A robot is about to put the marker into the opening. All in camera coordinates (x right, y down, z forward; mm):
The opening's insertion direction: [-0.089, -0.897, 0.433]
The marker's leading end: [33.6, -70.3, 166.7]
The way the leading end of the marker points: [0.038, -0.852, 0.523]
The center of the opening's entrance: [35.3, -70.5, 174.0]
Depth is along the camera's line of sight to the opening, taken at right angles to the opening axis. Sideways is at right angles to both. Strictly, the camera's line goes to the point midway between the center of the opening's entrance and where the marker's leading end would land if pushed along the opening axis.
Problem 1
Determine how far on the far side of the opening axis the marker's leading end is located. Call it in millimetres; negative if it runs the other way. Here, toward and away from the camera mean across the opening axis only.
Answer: -6.8

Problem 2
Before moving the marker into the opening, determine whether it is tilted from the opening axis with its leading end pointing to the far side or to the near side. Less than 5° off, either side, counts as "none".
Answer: Far side

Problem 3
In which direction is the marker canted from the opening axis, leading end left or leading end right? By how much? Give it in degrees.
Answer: Right, 5°
